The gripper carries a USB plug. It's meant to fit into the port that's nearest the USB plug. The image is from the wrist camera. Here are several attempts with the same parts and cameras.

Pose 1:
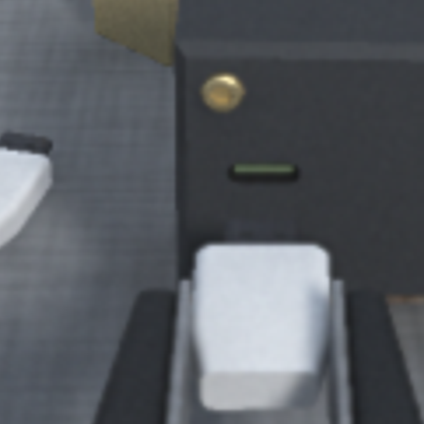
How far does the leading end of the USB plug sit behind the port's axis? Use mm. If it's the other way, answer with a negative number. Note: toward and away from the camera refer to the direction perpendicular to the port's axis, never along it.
0.0

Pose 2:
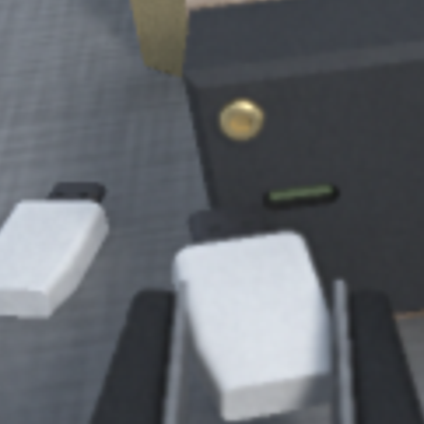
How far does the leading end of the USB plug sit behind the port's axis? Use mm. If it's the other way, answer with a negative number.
1.6

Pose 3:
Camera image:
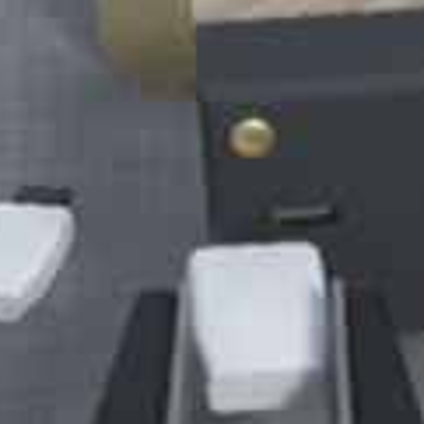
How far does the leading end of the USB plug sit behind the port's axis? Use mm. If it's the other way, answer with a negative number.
0.6
